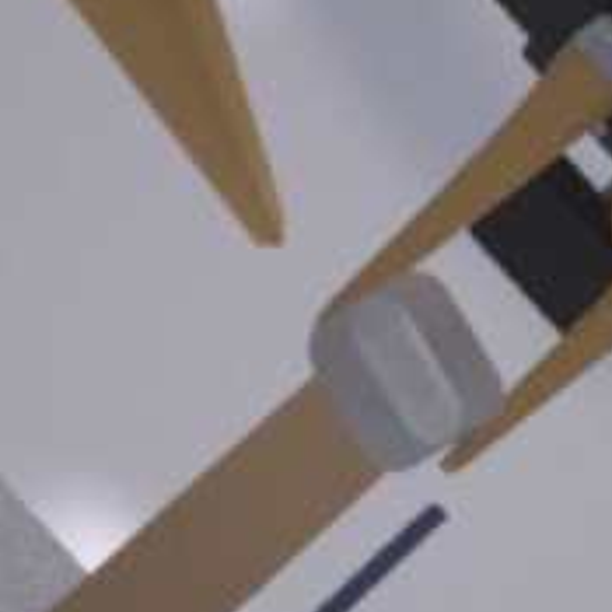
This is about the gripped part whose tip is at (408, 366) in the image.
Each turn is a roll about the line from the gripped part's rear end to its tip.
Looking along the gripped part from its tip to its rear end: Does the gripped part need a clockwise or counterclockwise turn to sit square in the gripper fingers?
Counterclockwise

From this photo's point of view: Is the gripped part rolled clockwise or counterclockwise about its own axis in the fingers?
Clockwise

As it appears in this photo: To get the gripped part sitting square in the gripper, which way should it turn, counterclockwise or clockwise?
Counterclockwise

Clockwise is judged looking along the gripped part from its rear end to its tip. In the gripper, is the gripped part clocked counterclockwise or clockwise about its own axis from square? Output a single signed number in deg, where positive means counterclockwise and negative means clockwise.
+11
